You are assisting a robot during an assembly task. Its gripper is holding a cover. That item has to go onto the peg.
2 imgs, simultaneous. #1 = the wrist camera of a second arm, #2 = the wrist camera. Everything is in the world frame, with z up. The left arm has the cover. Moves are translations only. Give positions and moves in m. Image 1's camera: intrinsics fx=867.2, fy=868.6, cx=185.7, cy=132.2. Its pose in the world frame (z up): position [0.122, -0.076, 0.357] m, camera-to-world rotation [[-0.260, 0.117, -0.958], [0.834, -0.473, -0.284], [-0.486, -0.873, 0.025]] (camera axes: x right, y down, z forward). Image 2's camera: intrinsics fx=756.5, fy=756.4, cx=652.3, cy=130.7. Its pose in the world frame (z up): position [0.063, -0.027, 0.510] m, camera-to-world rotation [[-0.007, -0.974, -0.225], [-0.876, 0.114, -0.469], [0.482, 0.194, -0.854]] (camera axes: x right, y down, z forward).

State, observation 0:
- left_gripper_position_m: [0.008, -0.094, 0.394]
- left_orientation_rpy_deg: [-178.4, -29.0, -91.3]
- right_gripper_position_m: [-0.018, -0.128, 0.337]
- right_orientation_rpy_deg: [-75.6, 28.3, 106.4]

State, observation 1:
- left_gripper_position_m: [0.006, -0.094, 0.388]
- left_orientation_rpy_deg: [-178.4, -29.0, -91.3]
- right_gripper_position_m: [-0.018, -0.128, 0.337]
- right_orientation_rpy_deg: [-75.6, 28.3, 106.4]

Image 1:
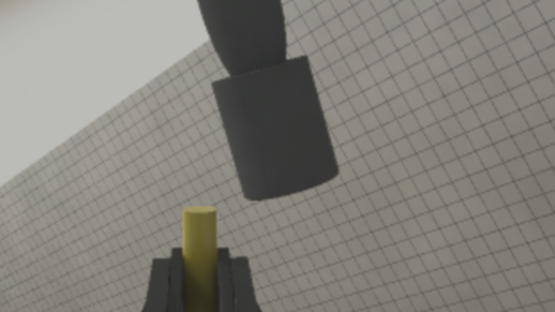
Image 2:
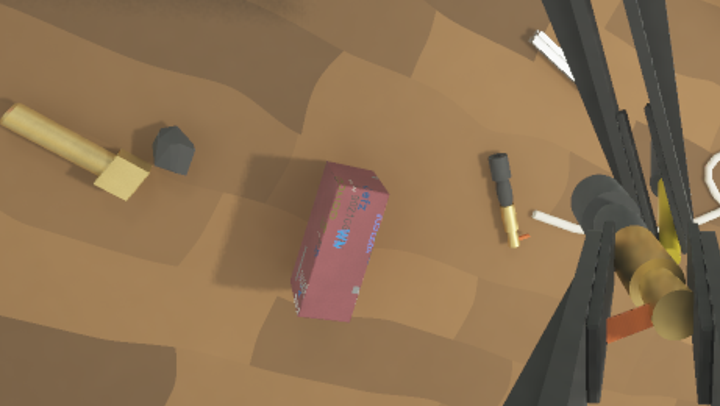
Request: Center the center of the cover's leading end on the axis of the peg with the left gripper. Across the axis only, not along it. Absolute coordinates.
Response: [-0.013, -0.110, 0.397]
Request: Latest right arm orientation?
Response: [-75.6, 28.3, 106.4]
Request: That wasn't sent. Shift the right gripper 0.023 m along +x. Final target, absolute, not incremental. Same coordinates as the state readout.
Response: [0.005, -0.128, 0.337]
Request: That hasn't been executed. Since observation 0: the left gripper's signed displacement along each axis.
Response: [-0.002, 0.000, -0.006]
